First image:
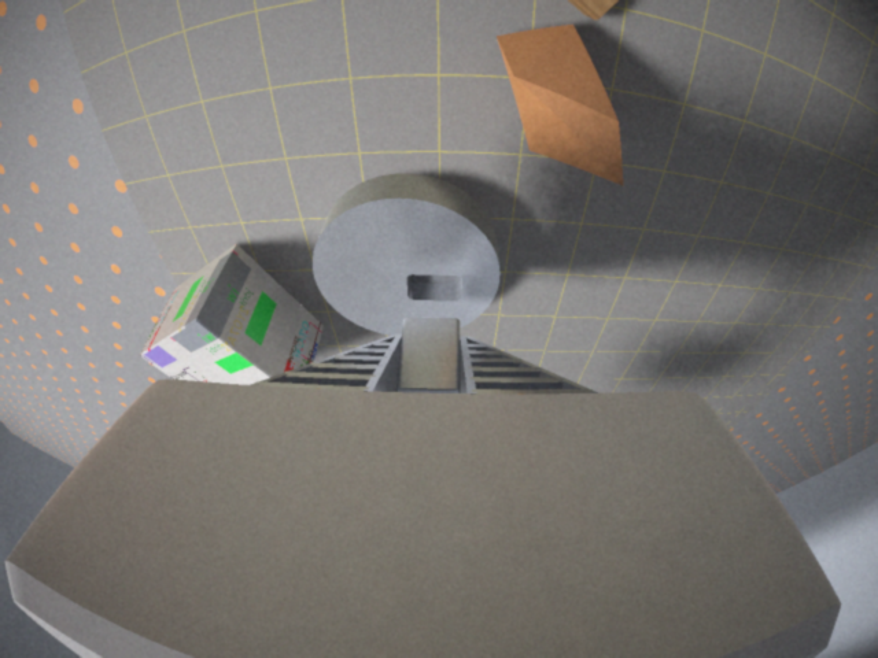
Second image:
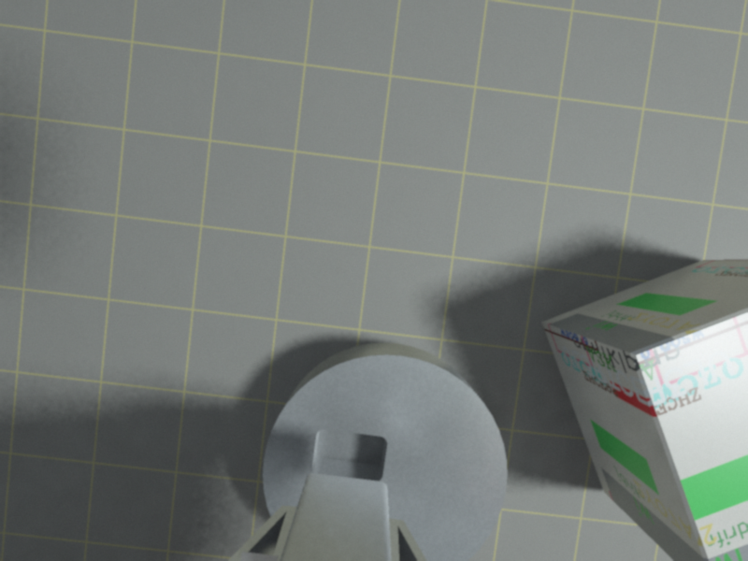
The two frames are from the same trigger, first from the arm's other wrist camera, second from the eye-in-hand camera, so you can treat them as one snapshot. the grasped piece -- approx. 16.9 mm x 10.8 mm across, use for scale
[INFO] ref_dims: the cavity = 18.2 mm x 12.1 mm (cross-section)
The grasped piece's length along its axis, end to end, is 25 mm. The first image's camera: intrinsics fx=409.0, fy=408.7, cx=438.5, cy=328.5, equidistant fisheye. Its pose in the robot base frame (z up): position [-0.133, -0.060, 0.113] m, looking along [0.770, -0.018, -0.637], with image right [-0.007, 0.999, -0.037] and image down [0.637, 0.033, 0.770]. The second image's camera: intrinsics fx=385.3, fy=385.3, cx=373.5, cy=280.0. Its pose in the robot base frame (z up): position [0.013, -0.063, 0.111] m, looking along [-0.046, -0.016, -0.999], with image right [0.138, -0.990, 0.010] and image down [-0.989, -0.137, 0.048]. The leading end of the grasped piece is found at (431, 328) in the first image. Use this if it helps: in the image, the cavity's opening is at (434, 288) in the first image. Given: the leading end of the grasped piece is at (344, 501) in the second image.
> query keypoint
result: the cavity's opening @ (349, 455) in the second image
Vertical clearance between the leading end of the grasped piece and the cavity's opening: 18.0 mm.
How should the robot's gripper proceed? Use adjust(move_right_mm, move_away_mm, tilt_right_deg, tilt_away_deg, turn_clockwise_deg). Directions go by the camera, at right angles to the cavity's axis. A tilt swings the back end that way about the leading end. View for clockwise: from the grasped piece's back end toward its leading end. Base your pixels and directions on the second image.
adjust(0.1, -0.5, 1, 0, 1)
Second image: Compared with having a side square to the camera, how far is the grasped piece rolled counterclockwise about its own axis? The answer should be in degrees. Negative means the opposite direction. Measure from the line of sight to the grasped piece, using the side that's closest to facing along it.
0
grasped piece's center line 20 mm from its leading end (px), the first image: (429, 384)
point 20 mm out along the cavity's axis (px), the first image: (431, 334)
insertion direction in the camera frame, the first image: [0.04, -0.77, 0.64]
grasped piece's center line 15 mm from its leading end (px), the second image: (337, 556)
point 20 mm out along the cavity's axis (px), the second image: (344, 505)
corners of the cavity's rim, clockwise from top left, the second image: (317, 428), (388, 437), (381, 483), (311, 474)
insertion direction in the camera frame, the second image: [-0.01, -0.05, 1.00]
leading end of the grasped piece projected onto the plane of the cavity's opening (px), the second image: (349, 457)
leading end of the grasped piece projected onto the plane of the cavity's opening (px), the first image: (434, 287)
